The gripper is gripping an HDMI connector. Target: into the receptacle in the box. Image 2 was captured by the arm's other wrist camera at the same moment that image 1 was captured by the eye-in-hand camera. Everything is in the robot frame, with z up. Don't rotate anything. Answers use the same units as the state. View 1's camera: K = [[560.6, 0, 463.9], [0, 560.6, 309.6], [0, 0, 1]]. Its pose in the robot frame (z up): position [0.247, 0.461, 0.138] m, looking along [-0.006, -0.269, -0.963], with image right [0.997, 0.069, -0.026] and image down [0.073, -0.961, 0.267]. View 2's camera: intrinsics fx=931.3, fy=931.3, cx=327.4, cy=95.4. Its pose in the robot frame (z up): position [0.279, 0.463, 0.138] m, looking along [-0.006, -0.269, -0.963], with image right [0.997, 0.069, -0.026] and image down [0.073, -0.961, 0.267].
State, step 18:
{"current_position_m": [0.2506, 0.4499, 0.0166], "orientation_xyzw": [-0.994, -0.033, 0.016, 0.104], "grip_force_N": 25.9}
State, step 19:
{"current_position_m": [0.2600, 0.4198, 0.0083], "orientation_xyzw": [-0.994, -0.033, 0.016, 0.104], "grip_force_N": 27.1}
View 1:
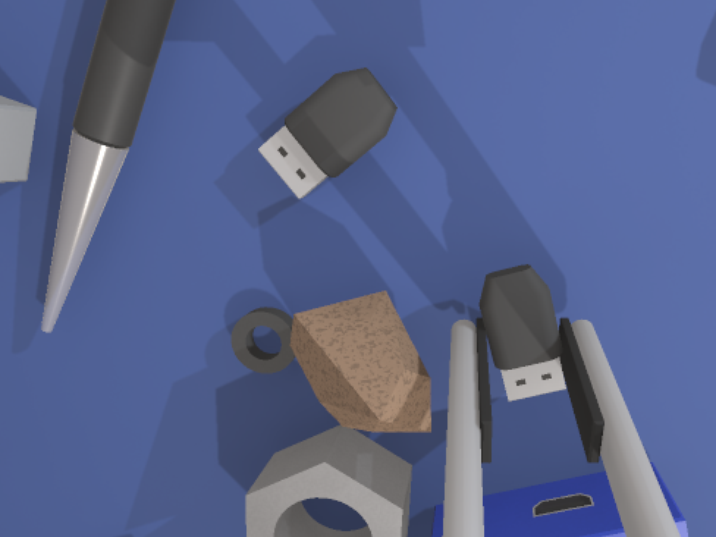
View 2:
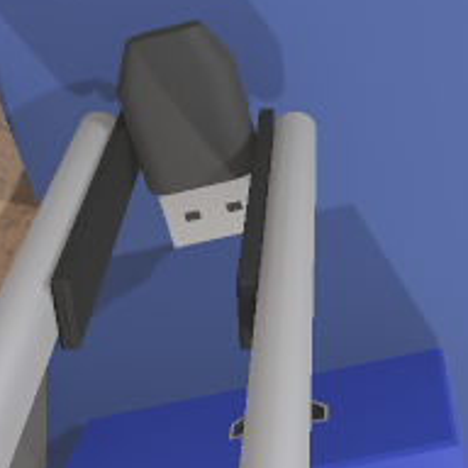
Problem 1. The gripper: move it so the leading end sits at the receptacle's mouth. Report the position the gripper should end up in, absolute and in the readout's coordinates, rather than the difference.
[0.2697, 0.3894, 0.0083]

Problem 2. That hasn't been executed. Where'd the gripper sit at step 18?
[0.2506, 0.4499, 0.0166]

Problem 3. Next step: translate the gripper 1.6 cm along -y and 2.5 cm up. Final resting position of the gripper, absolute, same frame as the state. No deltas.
[0.2600, 0.4038, 0.0333]
